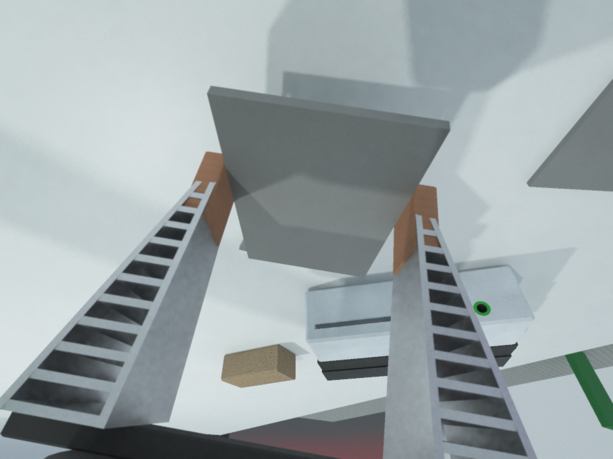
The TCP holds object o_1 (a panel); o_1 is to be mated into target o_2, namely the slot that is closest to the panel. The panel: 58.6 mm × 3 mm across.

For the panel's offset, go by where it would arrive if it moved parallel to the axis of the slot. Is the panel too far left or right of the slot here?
left
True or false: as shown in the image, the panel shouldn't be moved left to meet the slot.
True
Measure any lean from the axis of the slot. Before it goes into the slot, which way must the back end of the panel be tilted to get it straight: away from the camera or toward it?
The back end must be tilted 13° away from the camera.
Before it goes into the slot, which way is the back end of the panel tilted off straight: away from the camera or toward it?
The back end is tilted 13° toward the camera.
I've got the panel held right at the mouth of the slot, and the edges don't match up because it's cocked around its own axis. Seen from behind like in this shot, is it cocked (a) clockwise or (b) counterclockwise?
a
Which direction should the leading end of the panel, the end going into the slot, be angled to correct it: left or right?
right
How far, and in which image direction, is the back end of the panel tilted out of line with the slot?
13° to the right
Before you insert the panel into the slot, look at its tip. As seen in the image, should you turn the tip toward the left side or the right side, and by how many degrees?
The right side, 13 degrees
